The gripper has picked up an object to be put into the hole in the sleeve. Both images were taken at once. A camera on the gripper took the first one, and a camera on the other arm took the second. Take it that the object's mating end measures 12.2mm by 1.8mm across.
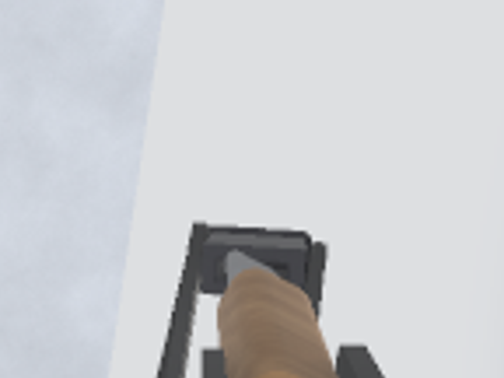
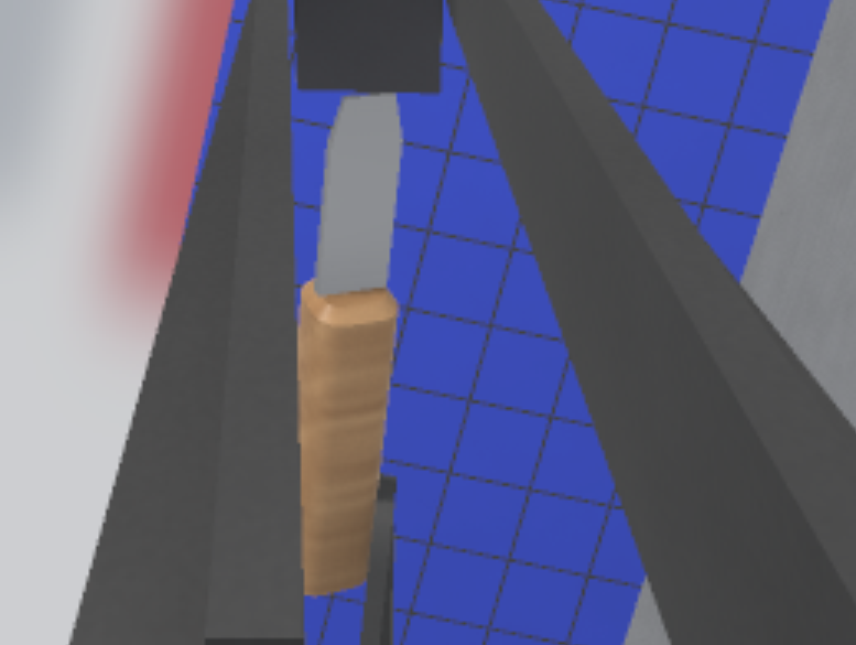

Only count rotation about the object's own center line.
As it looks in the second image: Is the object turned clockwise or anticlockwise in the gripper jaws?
anticlockwise

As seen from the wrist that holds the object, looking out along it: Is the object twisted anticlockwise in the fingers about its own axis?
no

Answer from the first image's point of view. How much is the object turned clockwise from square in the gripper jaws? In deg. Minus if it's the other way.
30

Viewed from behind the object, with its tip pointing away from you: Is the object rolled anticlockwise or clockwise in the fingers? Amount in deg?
30° clockwise
